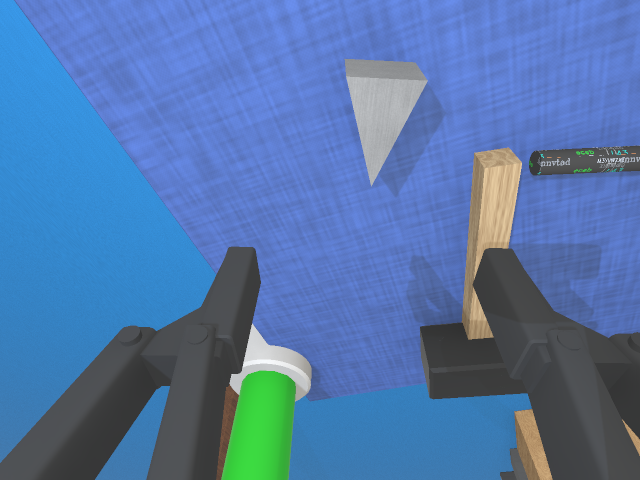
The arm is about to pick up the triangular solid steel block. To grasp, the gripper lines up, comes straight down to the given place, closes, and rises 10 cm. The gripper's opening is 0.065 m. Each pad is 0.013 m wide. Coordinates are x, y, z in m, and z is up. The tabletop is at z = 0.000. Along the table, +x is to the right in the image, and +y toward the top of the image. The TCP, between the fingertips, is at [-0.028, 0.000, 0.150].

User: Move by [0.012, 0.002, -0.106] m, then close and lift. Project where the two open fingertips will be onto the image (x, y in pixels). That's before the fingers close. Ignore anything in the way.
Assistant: [314, 124] and [440, 124]

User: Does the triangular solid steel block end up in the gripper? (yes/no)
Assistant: no
